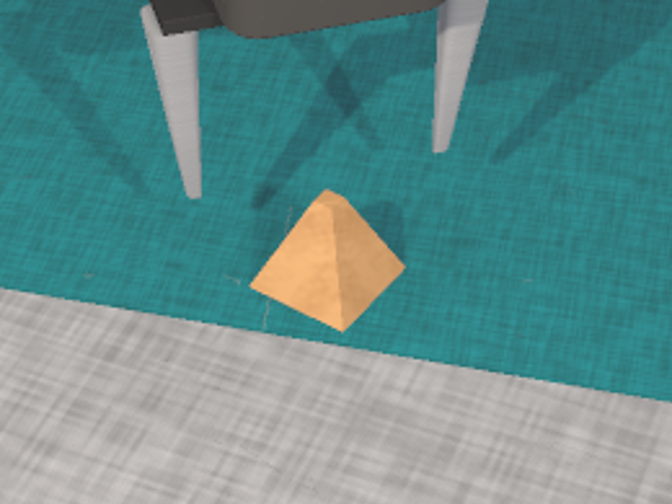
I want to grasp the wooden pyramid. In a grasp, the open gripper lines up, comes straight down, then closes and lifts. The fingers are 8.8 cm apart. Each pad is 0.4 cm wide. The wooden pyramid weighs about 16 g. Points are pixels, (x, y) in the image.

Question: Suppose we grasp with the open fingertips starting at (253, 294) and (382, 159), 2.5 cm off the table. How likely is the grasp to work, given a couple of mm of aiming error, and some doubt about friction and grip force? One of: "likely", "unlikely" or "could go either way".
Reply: likely
